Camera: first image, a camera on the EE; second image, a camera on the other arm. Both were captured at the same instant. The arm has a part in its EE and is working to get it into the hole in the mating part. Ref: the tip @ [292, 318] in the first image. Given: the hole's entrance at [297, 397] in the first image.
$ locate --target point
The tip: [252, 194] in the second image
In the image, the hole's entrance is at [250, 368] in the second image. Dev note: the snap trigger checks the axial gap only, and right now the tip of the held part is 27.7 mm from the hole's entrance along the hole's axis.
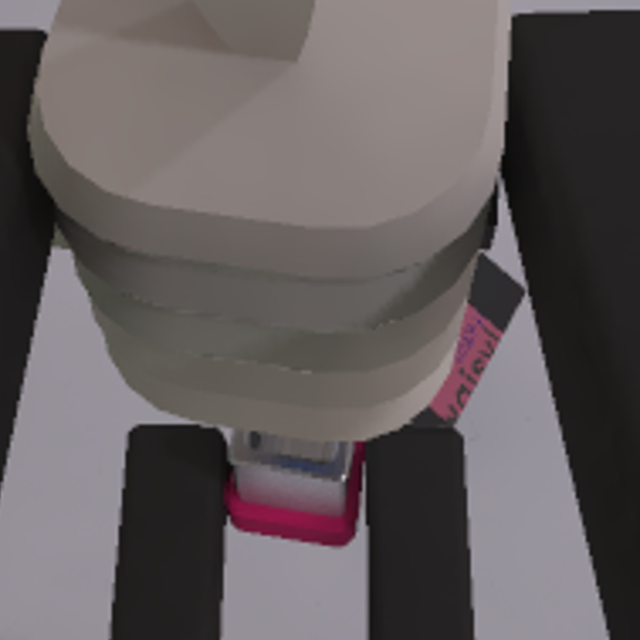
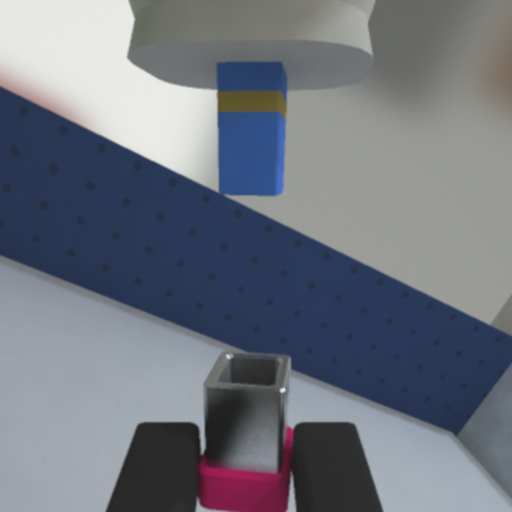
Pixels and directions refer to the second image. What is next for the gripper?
Shift the part 1.8 mm away from the camera. Then push it straight in.
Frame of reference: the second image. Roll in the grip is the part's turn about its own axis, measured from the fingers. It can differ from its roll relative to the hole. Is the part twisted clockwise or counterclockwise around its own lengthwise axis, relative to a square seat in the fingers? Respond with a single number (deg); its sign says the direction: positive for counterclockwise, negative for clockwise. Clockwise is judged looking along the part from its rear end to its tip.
-11
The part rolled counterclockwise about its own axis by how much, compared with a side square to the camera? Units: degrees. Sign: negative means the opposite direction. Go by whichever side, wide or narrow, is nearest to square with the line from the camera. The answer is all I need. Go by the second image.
-8
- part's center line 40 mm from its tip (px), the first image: [279, 92]
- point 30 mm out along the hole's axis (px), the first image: [292, 290]
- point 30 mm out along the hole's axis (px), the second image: [253, 176]
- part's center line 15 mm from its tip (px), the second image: [254, 68]
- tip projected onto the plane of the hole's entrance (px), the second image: [250, 372]
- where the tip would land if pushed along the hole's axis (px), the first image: [297, 414]
